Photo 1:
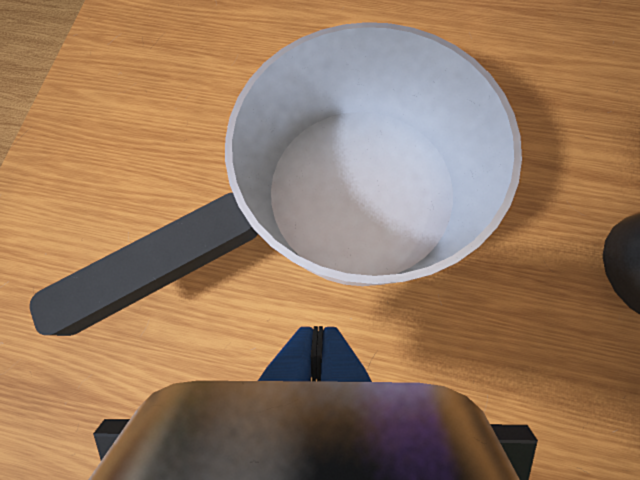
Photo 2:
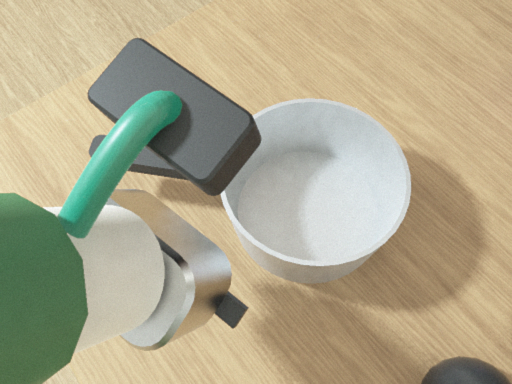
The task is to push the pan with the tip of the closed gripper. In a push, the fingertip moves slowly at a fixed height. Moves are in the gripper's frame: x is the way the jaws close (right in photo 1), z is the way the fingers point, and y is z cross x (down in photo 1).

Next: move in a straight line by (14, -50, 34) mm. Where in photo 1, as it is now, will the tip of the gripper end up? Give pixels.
(349, 204)

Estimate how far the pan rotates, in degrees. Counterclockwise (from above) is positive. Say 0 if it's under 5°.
0
